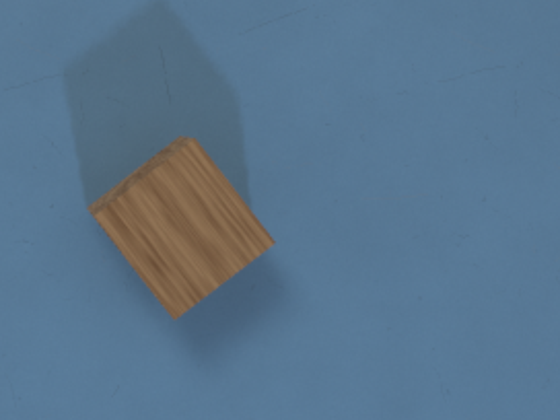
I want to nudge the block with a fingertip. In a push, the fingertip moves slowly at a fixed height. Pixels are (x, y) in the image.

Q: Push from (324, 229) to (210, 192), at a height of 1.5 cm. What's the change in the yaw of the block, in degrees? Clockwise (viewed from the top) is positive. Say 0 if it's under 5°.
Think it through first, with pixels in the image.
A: In the image, it goes mostly left.
The center of mass is at (177, 224).
The push's line passes above the center of mass.
Pushing left, above the center of mass, turns it counterclockwise.
Answer: -12
